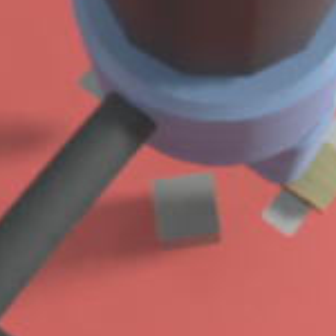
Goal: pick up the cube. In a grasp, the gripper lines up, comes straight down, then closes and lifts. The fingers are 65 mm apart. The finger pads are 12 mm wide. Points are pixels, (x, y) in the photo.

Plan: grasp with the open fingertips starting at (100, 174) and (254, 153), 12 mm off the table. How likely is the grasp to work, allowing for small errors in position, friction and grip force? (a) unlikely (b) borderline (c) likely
b
